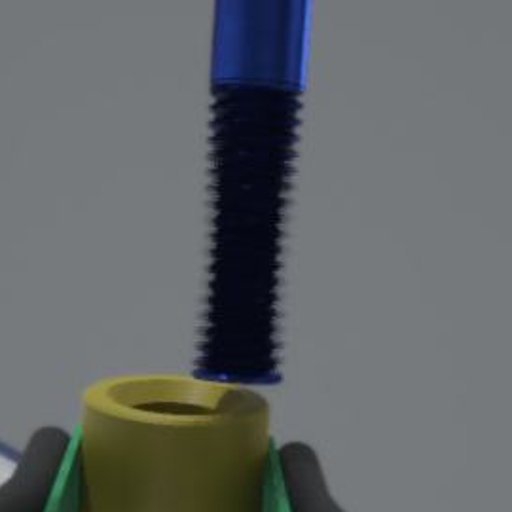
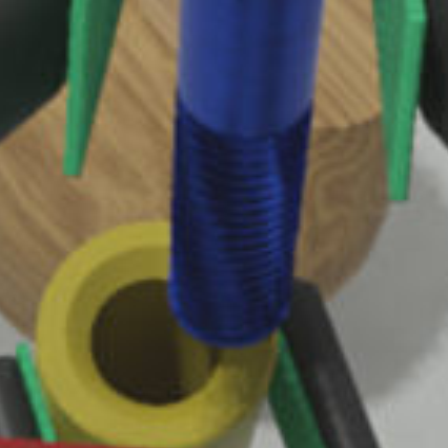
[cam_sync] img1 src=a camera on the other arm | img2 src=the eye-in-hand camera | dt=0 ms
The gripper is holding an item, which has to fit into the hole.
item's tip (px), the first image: [236, 380]
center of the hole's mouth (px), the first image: [177, 396]
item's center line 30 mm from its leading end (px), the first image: [257, 83]
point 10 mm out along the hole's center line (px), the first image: [183, 301]
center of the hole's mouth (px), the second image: [157, 332]
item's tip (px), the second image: [229, 296]
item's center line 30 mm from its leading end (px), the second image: [246, 74]
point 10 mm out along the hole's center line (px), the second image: [165, 282]
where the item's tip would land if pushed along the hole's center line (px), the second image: [227, 305]
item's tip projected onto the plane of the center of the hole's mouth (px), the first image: [235, 399]
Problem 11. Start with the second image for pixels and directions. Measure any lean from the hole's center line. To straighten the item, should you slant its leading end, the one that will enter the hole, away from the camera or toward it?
away
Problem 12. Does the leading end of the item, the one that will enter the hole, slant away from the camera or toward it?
toward
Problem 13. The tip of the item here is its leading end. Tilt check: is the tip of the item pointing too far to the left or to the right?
right
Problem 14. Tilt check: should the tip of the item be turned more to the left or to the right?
left
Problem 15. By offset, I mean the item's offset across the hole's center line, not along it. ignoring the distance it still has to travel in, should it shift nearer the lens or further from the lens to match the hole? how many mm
nearer the lens, 3.3 mm
